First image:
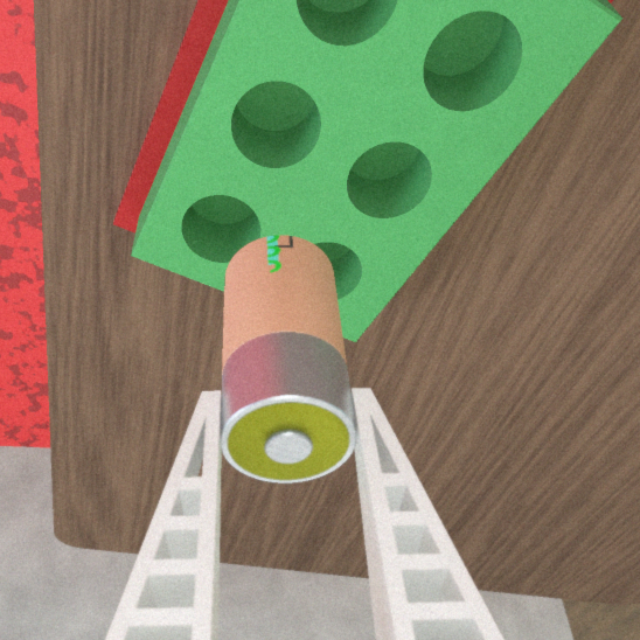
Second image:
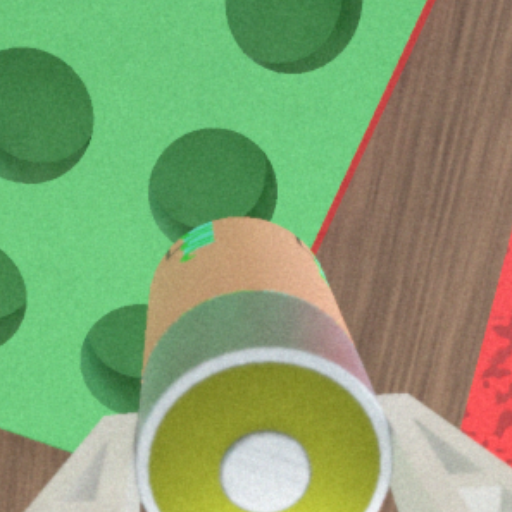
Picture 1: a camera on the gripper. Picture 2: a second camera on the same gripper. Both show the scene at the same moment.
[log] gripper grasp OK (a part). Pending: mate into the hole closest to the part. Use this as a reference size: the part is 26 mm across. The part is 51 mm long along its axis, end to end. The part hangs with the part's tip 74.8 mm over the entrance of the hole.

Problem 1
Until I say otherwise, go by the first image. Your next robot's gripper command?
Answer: It's lined up and straight, so slide it straight in.
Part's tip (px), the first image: (279, 281)
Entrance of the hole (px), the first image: (275, 126)
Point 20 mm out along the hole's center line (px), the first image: (276, 160)
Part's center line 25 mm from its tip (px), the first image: (283, 353)
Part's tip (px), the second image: (238, 303)
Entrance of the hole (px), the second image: (213, 193)
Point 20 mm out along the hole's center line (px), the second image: (218, 215)
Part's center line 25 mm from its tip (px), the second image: (249, 371)
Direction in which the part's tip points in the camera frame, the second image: [-0.03, -0.39, 0.92]
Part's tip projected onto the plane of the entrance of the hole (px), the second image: (212, 194)
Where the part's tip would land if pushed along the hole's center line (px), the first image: (276, 126)
